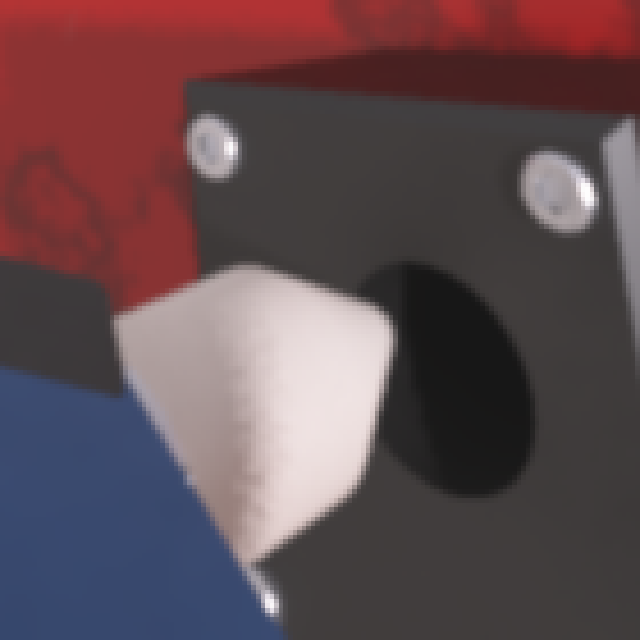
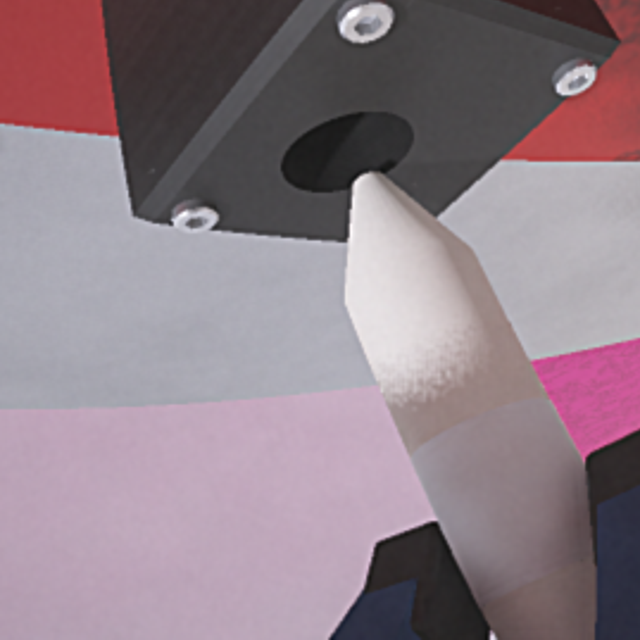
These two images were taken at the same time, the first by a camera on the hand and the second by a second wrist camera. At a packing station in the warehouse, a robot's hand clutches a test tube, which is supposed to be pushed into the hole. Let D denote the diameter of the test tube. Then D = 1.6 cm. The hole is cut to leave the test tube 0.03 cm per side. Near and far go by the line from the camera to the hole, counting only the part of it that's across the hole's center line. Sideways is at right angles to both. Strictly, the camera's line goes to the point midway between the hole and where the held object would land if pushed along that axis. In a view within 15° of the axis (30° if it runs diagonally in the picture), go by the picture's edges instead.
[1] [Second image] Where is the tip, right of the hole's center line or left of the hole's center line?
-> Right
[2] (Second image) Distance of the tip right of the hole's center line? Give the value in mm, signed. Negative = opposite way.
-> 1.2
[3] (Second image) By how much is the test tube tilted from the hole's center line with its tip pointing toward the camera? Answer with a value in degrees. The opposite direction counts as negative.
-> -2.6
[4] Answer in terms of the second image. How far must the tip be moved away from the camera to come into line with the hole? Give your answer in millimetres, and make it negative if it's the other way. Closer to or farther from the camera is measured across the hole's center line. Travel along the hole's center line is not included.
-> -5.2
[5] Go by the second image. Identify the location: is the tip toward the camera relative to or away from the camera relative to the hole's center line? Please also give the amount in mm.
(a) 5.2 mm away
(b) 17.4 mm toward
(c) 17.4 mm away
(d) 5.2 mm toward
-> a
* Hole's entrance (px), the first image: (434, 375)
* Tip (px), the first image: (370, 330)
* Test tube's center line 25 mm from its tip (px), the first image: (188, 431)
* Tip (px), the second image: (369, 182)
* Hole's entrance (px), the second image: (348, 154)
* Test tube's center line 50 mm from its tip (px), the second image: (548, 563)
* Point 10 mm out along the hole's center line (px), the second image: (374, 225)
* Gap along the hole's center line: 1.6 mm
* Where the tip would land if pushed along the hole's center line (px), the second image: (365, 171)
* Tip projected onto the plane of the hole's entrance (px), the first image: (380, 326)
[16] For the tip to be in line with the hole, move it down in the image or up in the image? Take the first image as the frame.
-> Down
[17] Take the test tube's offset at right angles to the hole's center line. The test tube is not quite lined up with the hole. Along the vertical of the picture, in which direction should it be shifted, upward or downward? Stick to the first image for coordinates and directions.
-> Downward
